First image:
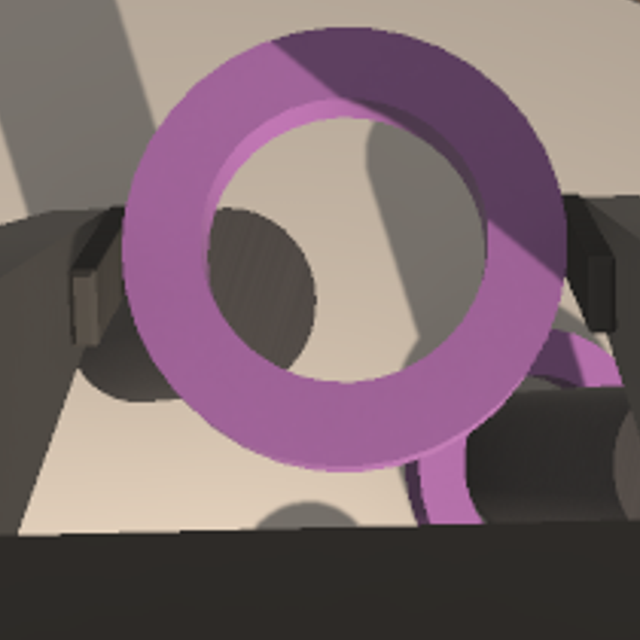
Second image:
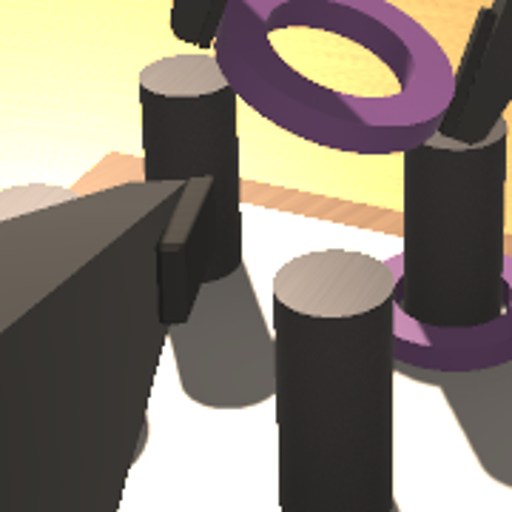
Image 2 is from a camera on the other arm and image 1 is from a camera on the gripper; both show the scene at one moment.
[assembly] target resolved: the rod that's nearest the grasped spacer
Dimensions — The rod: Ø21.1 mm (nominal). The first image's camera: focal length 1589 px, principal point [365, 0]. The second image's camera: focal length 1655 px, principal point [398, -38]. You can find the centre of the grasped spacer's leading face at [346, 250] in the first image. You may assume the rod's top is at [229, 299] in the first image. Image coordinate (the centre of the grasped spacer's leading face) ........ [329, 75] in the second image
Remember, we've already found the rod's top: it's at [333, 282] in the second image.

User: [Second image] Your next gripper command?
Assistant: Tilt the grasped spacer's back end 20 degrees to the left and 9 degrees away from the viewer, pivoting on its leading end. Then slide it straight on.
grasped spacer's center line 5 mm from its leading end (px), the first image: [344, 237]
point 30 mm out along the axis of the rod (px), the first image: [311, 274]
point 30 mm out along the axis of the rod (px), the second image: [331, 126]
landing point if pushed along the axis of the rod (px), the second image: [332, 286]
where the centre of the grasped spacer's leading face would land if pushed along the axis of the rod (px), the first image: [229, 288]
